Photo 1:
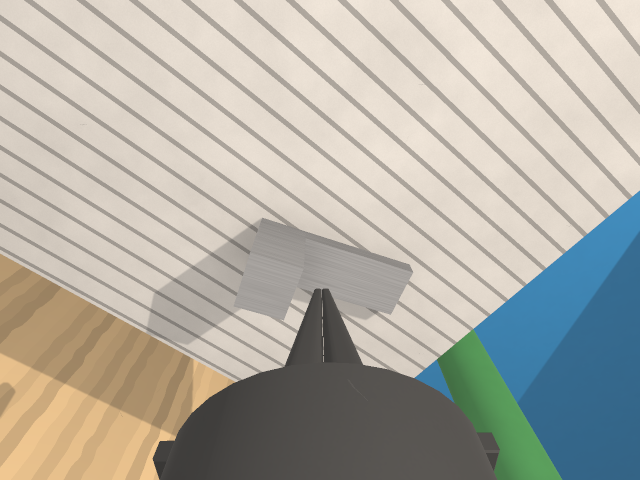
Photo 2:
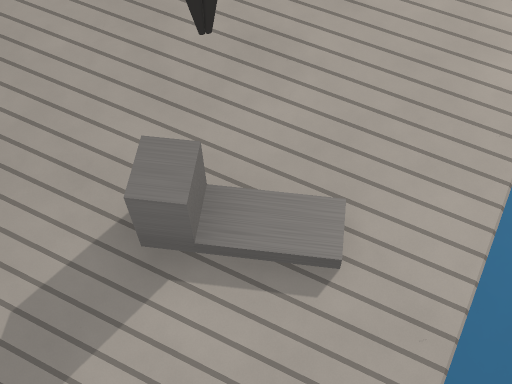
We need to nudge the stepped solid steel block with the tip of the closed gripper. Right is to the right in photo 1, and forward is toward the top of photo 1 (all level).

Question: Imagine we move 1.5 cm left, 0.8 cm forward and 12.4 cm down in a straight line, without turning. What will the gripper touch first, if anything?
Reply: Nothing
